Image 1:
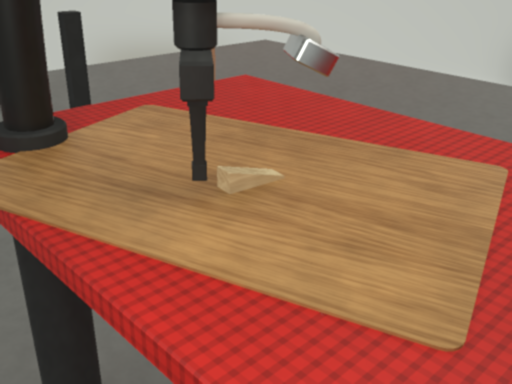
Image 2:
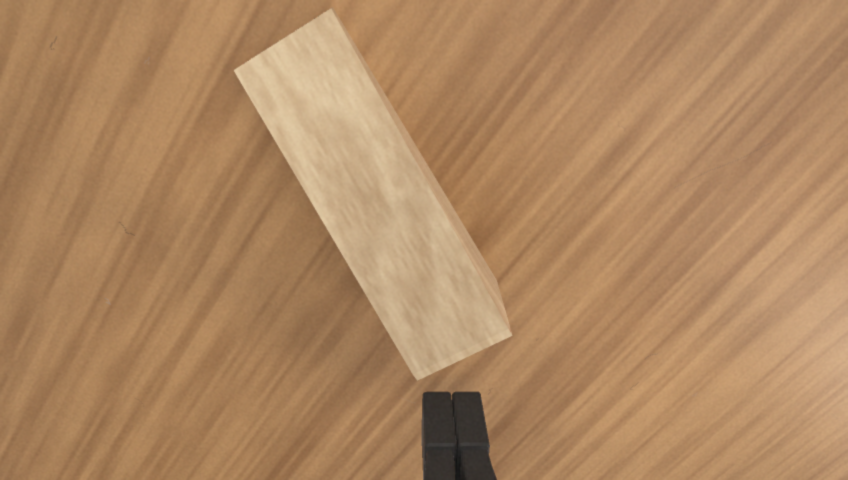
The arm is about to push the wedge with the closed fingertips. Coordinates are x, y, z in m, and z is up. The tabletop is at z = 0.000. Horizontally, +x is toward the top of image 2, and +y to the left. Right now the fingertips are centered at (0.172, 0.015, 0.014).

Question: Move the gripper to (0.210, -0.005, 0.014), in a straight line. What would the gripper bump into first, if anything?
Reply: The wedge
